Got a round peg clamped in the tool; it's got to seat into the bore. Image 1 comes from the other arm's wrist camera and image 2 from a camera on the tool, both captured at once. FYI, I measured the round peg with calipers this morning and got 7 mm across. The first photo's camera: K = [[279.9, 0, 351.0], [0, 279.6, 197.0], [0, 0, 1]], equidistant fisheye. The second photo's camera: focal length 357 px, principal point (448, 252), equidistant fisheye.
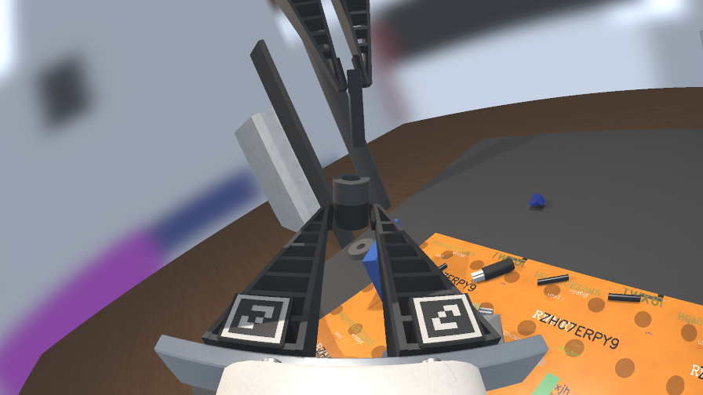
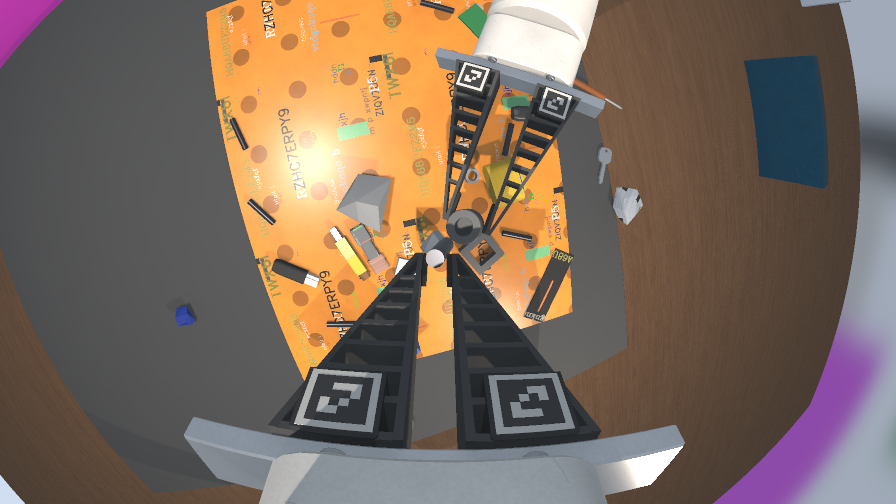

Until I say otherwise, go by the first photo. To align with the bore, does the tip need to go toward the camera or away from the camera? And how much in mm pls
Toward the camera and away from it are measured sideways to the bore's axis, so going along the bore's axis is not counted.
Toward, 9.2 mm
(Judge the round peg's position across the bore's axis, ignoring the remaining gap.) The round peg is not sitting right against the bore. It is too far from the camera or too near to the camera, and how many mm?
Too far from the camera, by 9.2 mm.
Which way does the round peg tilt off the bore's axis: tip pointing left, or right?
Right
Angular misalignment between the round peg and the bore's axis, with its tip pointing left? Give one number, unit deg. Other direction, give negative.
-4
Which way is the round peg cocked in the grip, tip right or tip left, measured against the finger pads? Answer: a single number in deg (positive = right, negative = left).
-8
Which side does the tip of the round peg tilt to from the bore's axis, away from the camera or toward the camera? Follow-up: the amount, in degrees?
0 degrees
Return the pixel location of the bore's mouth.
(351, 177)
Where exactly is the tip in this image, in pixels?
(358, 146)
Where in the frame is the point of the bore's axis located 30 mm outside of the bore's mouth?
(351, 115)
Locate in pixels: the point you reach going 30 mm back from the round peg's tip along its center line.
(354, 86)
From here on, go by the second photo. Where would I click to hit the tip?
(446, 244)
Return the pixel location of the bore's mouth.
(463, 227)
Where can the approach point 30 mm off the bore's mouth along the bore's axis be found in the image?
(454, 231)
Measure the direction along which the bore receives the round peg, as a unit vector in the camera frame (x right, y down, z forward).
[0.17, -0.13, 0.98]
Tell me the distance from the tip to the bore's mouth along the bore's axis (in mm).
14.0 mm
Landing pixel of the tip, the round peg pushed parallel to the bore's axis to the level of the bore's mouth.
(451, 241)
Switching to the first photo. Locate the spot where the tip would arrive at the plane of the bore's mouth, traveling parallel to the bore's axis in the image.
(358, 172)
